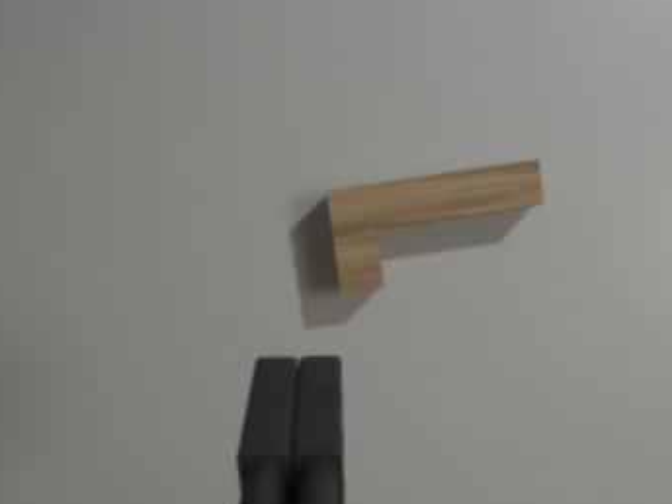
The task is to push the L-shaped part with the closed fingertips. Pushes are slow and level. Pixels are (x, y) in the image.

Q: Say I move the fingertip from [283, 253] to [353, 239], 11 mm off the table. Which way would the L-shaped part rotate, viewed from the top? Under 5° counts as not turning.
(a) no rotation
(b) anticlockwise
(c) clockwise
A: a
